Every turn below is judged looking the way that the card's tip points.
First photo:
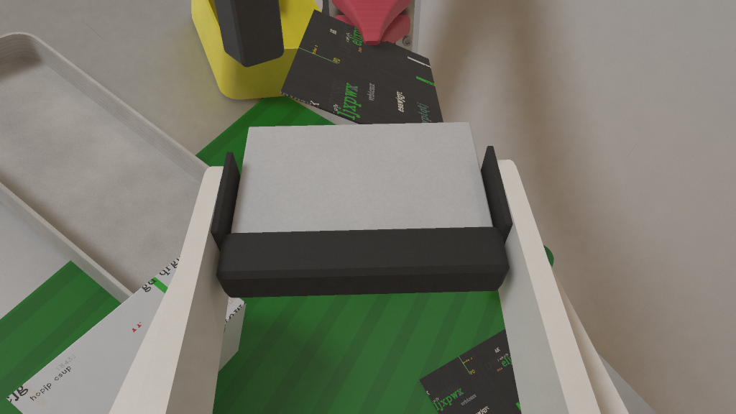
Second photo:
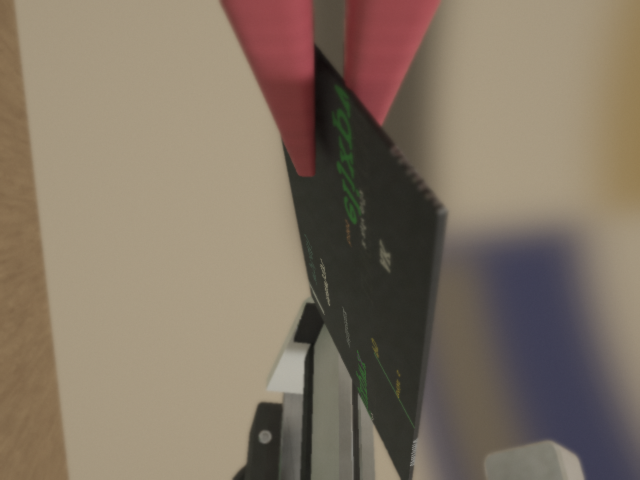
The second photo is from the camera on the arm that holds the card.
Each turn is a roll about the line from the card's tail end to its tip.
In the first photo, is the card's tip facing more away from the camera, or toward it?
Toward

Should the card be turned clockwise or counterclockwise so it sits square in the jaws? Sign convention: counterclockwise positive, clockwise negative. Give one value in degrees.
-23
